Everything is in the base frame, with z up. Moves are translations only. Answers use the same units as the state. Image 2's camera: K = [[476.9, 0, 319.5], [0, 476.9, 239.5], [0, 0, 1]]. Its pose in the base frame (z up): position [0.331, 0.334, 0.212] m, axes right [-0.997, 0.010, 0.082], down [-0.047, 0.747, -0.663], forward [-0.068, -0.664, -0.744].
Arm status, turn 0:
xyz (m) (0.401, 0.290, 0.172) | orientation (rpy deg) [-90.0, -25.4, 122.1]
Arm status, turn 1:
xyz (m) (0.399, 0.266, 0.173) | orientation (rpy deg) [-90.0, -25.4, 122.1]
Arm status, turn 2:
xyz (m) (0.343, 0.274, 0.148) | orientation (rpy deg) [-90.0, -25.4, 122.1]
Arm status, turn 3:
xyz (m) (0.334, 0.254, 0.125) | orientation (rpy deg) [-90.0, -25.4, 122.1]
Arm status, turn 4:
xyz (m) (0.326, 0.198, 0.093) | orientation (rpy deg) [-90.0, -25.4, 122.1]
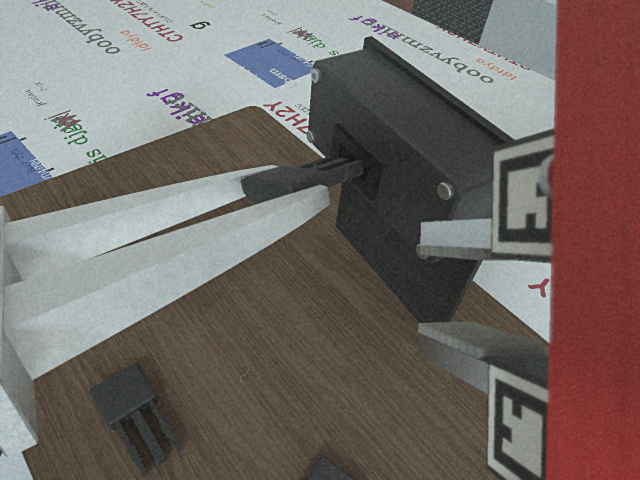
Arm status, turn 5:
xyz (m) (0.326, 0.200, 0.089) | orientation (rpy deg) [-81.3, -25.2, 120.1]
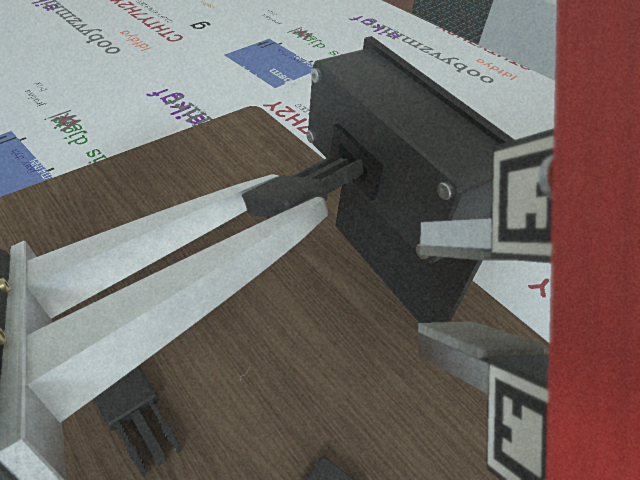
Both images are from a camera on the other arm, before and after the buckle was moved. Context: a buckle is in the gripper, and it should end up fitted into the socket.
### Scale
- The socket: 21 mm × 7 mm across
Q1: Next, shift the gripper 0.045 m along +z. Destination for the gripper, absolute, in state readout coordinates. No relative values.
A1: (0.326, 0.200, 0.134)
